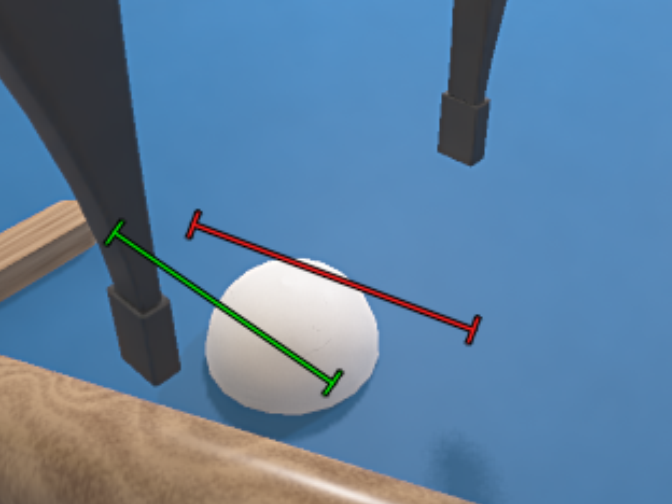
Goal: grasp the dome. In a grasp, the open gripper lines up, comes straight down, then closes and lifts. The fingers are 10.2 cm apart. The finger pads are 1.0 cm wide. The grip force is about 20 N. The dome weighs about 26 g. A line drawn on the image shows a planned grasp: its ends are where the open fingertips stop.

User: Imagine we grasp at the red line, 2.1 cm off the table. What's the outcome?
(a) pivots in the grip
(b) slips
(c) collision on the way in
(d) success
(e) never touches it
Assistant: b
